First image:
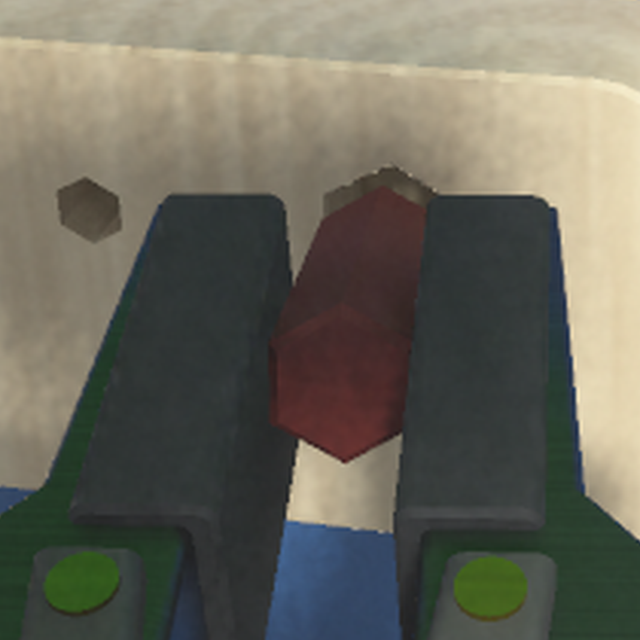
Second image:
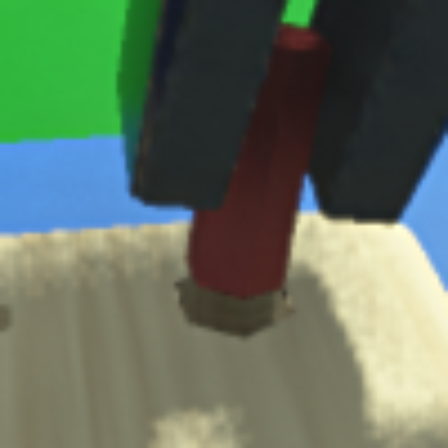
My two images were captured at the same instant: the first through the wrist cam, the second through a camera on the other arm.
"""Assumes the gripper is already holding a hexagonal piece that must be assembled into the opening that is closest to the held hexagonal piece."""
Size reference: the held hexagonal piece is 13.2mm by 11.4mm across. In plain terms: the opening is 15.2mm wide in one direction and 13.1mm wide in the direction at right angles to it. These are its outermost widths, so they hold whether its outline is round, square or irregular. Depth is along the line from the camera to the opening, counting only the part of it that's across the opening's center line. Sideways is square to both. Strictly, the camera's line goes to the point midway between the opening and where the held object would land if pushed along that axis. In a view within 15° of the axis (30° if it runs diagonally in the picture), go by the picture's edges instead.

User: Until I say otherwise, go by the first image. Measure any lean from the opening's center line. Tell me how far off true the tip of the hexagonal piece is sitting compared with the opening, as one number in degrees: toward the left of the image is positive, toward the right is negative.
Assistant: 4°

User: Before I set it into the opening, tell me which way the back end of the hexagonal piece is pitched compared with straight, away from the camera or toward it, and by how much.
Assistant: Toward the camera by 15°

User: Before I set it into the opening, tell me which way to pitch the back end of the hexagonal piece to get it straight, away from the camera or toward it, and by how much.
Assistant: Away from the camera by 15°
